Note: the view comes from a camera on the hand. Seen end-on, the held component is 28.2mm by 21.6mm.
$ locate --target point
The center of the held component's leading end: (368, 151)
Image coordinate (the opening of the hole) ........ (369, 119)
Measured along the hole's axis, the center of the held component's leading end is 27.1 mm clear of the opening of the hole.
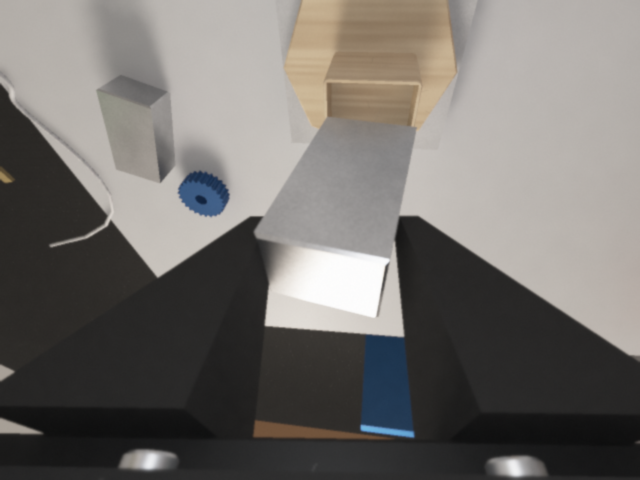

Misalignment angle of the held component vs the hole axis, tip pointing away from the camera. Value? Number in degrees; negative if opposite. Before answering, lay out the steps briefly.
If it were straight, the held component would be seen about 31° from end-on
It's seen about 32° from end-on
Its back end leans 32 - 31 = 1° away from the camera, so its tip points toward the camera
Answer: -1
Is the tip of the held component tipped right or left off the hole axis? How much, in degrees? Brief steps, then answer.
Tip at (368, 151)
50 mm back along its center line: (325, 264)
If it were straight, that would be at (359, 267)
The difference has a component of 33.6 px left
At about 4.36 px/mm, that's 33.6 / 4.36 = 7.7 mm
Its back end leans asin(7.7 / 50) = 9° that way, so its tip points right
Answer: 9° right
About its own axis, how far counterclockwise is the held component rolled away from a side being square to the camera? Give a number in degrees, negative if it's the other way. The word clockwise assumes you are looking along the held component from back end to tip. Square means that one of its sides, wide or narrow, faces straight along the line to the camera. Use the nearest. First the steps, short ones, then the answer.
Across its tip, its midline runs from (330, 146) to (408, 156)
Square to the camera, that would run from (331, 137) to (405, 165)
So it's rolled about 14° counterclockwise
Answer: 14
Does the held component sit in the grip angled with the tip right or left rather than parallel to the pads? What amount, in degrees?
15° right
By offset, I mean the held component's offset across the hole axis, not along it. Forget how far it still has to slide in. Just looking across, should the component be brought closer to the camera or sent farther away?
farther away
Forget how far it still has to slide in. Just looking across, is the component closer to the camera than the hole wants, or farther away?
closer
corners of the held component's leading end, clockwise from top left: (330, 118), (414, 128), (403, 181), (331, 170)
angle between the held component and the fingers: 16°
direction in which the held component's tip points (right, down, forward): [0.28, -0.71, 0.65]
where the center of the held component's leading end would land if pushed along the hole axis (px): (371, 115)
